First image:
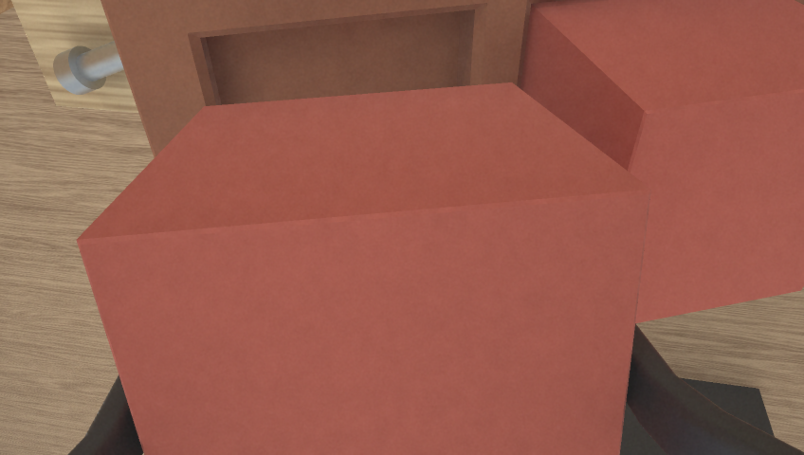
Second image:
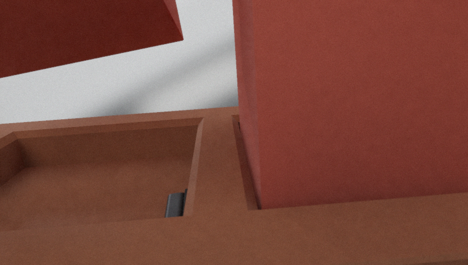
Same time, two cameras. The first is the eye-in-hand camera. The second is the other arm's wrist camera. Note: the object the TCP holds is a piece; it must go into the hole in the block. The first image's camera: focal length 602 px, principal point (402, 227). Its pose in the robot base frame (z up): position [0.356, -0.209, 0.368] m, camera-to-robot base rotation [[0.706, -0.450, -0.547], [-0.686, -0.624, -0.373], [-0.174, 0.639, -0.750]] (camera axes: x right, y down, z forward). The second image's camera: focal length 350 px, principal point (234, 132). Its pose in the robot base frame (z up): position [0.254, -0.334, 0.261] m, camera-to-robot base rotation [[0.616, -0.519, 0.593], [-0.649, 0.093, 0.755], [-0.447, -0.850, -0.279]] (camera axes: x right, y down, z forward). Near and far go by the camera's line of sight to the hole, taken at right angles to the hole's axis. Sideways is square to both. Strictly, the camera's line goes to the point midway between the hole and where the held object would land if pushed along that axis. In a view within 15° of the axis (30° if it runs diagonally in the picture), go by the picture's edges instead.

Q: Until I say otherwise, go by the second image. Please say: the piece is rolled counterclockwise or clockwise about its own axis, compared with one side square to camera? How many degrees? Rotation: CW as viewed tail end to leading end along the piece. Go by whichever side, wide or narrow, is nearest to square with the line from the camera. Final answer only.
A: Clockwise, 26 degrees

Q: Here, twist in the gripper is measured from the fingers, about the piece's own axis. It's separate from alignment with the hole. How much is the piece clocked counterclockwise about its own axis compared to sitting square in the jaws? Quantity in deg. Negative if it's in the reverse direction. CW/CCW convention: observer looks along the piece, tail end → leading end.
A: 0

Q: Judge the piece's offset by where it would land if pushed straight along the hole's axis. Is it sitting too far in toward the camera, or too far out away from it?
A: Too far in toward the camera

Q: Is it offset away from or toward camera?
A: Toward

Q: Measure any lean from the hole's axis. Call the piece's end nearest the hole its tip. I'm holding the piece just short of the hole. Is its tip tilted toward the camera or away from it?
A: Toward the camera.

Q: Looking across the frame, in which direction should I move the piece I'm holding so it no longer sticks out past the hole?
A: To the right.

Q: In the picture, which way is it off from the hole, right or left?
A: left
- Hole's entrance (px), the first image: (353, 145)
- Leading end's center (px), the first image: (372, 232)
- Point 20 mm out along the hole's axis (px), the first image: (368, 194)
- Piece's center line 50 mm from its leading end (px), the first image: (386, 391)
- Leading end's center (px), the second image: (34, 34)
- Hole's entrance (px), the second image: (72, 159)
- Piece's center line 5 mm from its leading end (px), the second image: (29, 11)
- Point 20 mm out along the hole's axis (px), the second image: (55, 78)
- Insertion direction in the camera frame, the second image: [0.06, 0.95, 0.30]
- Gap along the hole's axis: 2.97 cm
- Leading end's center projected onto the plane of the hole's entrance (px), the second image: (64, 163)
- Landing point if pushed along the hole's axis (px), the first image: (349, 154)

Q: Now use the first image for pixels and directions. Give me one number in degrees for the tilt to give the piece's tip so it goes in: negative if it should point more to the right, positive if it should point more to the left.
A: +4°

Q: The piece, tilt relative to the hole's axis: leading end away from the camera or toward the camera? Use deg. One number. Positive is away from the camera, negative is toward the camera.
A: 18

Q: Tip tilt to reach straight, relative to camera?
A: 18° toward the camera.
